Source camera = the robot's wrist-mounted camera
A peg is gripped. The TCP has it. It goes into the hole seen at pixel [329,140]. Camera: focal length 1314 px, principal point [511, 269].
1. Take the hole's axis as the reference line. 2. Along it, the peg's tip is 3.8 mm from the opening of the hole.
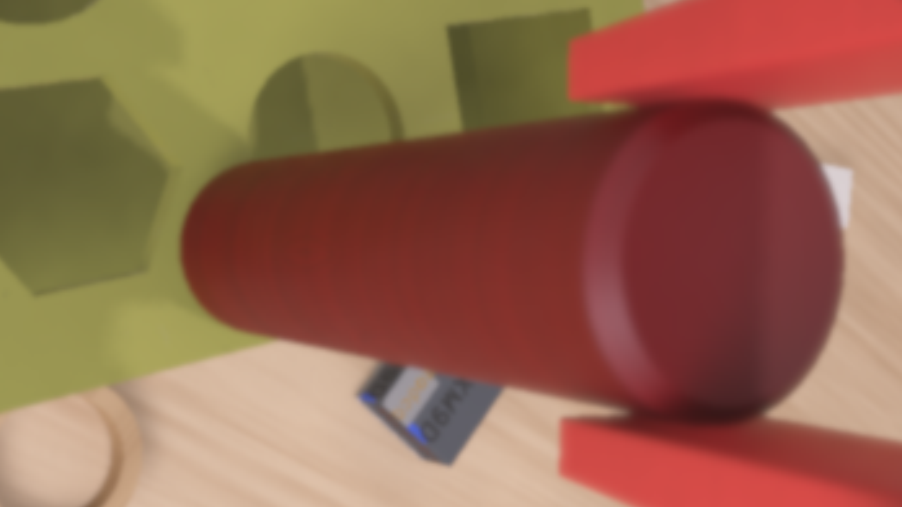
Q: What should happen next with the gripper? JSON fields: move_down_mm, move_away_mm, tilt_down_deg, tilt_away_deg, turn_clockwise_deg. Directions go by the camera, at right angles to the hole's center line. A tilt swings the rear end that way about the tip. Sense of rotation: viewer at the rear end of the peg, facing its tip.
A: {"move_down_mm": -16.5, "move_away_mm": 15.4, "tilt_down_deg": 0, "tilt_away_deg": 6, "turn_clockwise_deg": 0}
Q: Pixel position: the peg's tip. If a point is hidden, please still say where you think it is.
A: [261, 247]
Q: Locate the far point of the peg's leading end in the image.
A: [330, 242]
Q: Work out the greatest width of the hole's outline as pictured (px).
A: 177 px
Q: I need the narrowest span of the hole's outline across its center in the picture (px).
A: 155 px
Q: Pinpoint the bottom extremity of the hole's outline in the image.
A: [335, 228]
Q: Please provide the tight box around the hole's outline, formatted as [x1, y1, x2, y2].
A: [248, 51, 404, 228]
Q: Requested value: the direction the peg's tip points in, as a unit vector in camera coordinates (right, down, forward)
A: [-0.50, -0.03, 0.87]
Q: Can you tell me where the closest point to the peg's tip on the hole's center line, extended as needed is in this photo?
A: [340, 139]
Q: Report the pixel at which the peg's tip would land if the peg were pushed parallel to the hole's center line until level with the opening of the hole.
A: [251, 247]
